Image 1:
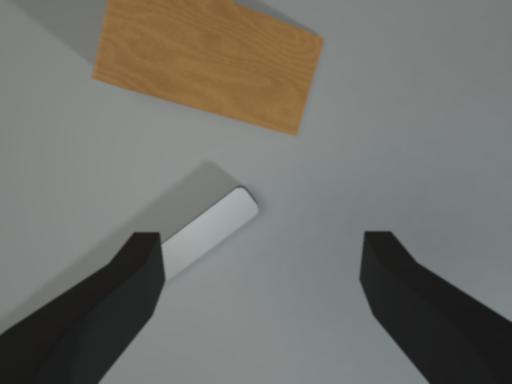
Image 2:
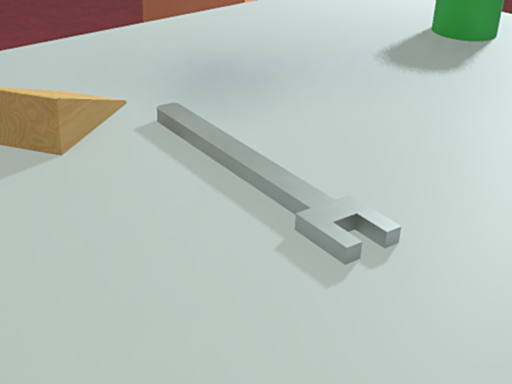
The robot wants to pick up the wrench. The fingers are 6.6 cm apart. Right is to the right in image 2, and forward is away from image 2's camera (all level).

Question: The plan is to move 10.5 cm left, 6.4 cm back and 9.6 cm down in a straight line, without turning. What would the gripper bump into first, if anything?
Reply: The wooden wedge
